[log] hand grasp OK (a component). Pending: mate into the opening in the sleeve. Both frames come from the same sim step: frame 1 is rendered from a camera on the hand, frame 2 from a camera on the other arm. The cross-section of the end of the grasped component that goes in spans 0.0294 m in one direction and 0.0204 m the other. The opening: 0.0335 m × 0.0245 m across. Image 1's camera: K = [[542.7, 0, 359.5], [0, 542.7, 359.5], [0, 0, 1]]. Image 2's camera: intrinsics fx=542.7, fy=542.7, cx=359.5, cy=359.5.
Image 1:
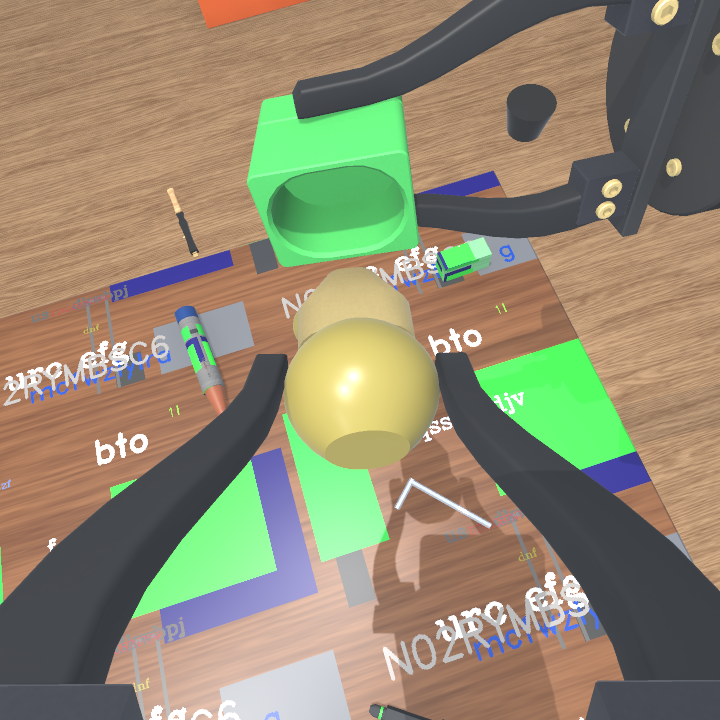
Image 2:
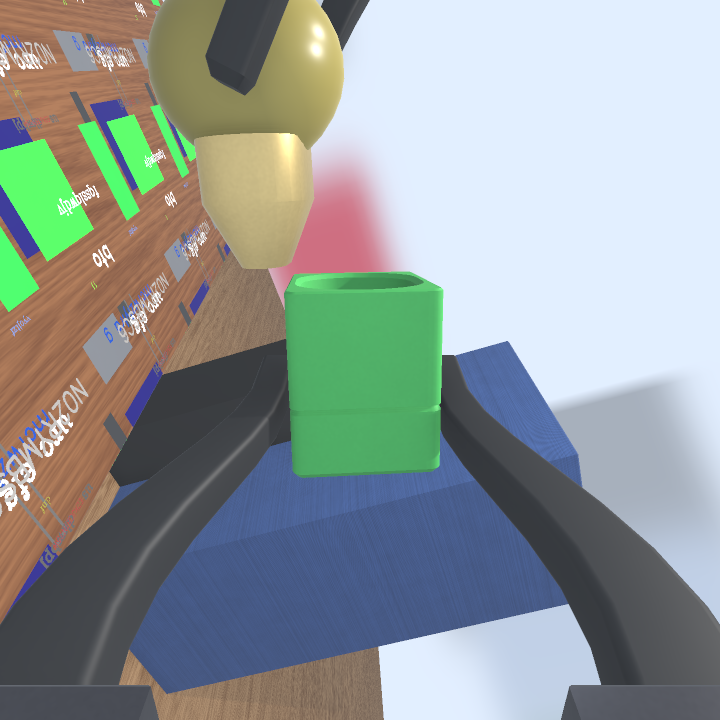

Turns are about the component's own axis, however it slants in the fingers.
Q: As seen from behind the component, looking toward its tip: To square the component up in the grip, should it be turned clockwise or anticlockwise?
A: clockwise
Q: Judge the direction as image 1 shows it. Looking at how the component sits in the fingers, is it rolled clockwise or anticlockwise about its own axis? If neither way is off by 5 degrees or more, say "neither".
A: neither
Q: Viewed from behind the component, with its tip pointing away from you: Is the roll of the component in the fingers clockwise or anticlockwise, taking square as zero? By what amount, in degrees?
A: 2 degrees anticlockwise
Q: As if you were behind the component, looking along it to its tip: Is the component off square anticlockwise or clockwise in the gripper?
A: anticlockwise
